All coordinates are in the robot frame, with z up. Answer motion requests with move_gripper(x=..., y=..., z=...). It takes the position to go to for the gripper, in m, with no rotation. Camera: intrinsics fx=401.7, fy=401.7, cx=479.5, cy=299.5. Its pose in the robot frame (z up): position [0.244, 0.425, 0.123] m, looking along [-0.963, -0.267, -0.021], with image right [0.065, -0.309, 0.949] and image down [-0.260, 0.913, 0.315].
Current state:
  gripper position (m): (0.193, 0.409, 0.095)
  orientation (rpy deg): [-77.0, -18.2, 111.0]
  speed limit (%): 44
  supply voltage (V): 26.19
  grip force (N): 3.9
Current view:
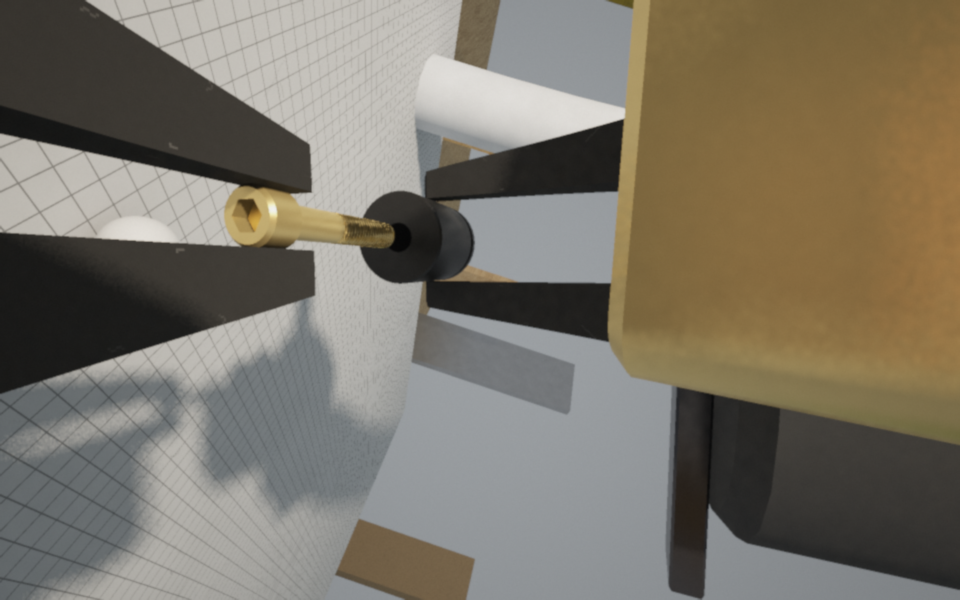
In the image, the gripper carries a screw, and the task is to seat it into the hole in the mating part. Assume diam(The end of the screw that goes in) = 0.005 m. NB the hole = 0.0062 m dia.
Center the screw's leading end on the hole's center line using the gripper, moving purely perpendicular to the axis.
move_gripper(x=0.193, y=0.409, z=0.095)
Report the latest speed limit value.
44%
